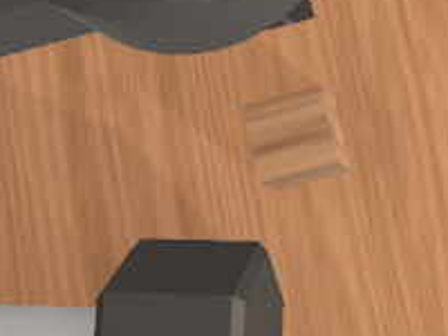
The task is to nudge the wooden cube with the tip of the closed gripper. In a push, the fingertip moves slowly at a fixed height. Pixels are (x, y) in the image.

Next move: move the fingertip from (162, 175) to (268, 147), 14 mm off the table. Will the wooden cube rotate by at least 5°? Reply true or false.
false

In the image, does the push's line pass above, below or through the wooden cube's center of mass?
Through it

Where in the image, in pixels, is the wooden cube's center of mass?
(298, 139)
